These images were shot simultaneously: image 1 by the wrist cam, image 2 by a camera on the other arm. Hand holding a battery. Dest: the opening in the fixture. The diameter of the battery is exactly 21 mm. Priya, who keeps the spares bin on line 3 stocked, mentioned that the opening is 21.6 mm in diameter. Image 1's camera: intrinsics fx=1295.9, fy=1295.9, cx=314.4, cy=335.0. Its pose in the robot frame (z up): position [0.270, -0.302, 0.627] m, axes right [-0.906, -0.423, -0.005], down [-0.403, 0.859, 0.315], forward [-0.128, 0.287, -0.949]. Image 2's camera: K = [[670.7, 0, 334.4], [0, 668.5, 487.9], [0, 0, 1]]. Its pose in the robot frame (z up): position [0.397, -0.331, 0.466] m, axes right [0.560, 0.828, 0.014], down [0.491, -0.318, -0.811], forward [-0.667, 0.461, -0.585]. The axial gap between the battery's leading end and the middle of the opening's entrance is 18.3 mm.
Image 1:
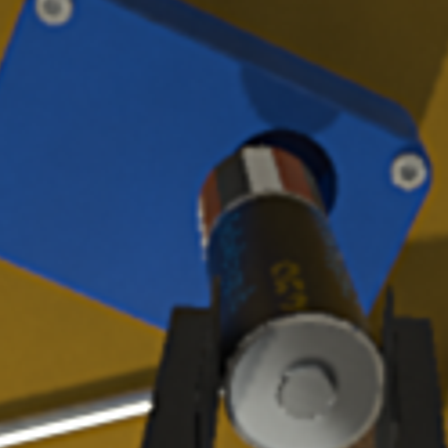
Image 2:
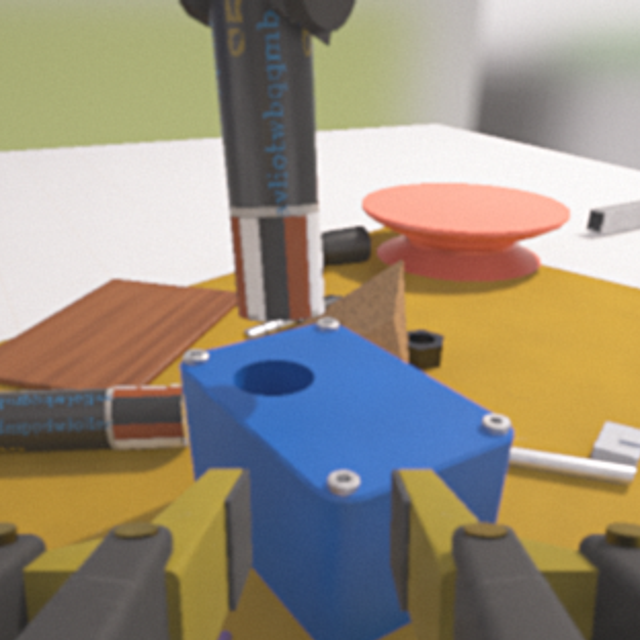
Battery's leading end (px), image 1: (258, 204)
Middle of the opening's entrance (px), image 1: (280, 185)
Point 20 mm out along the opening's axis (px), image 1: (277, 209)
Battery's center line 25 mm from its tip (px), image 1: (272, 257)
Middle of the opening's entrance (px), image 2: (274, 377)
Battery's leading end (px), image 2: (281, 313)
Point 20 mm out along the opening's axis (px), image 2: (270, 303)
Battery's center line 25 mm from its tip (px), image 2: (273, 203)
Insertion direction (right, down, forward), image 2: [-0.01, 0.81, 0.59]
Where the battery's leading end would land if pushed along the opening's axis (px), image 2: (283, 381)
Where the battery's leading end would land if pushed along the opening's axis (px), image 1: (263, 183)
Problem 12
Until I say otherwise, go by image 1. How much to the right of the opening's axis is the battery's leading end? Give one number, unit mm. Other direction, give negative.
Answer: -3
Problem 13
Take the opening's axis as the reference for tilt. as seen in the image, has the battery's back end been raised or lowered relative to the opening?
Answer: it's been lowered.
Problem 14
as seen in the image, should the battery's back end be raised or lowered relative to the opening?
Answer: it should be raised.
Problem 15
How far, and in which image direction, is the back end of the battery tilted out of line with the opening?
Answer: 7° to the right
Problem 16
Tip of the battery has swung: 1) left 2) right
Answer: 1
